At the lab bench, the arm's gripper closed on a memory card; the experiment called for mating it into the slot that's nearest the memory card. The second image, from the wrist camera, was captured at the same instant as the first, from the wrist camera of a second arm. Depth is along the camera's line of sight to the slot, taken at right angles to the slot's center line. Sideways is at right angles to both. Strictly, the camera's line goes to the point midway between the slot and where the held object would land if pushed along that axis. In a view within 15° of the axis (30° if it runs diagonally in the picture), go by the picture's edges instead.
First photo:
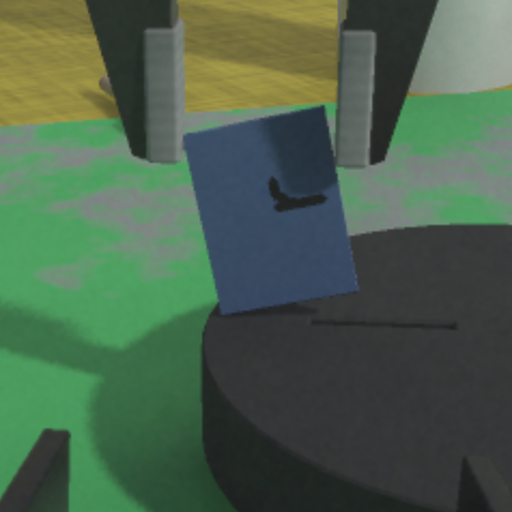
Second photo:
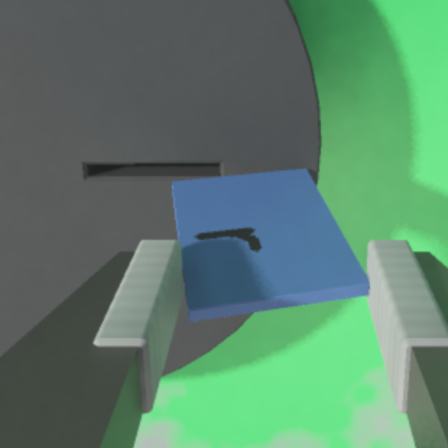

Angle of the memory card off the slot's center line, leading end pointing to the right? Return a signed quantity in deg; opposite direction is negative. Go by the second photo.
-15
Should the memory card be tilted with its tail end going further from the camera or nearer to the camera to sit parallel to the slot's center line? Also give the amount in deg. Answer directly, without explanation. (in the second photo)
4° nearer
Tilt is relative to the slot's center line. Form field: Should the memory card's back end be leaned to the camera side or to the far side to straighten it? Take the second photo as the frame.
The back end should be leaned 4° to the camera side.
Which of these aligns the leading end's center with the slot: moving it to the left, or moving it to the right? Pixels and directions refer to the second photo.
left
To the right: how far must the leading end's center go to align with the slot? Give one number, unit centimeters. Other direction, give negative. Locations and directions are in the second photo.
-1.52
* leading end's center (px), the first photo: (289, 302)
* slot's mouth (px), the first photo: (381, 322)
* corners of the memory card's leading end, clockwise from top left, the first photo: (222, 312), (358, 288), (357, 292), (221, 316)
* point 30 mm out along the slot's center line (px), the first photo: (393, 154)
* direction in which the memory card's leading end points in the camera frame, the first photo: [0.22, 0.92, 0.31]
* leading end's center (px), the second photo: (240, 179)
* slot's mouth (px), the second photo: (153, 171)
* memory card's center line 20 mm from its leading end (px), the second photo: (263, 247)
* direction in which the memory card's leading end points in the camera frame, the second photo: [-0.22, -0.40, 0.89]
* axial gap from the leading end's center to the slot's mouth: 0.29 cm
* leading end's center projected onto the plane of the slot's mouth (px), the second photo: (241, 173)
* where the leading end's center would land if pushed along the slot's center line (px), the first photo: (288, 317)
